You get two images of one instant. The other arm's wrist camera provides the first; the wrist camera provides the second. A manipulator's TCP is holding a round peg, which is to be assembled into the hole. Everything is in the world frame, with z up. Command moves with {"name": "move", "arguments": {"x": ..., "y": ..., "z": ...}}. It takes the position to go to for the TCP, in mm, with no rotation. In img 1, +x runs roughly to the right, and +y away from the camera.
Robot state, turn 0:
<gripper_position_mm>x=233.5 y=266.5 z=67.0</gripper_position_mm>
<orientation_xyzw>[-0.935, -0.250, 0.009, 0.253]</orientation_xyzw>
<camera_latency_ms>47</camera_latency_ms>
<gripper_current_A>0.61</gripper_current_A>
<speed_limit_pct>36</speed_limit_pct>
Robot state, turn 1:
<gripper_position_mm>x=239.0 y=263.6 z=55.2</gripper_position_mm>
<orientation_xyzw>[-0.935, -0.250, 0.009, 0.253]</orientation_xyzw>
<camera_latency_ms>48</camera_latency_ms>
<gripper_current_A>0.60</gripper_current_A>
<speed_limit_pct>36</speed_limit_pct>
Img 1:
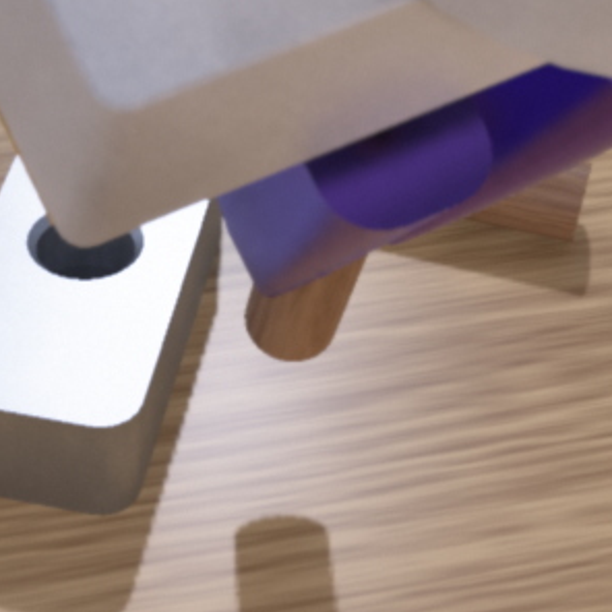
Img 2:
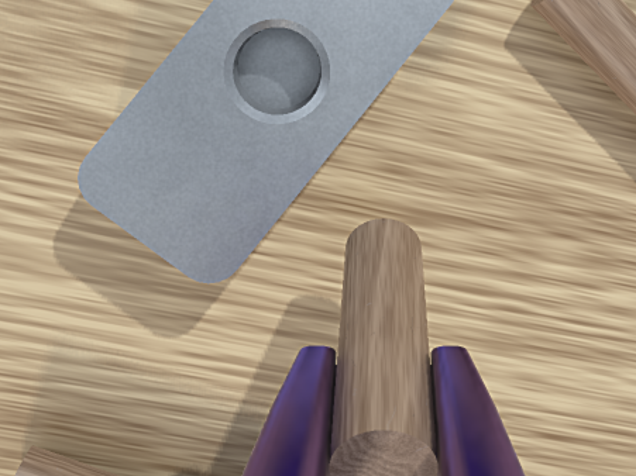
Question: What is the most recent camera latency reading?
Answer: 48 ms
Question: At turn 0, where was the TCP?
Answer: x=233.5 y=266.5 z=67.0
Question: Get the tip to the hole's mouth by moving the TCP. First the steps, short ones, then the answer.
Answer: Now at x=239.0 y=263.6 z=55.2
Move by x=-36.4 y=22.2 z=-3.1
x: 239.0 - 36.4 = 202.6
y: 263.6 + 22.2 = 285.8
z: 55.2 - 3.1 = 52.1
Final answer: {"name": "move", "arguments": {"x": 202.6, "y": 285.8, "z": 52.1}}
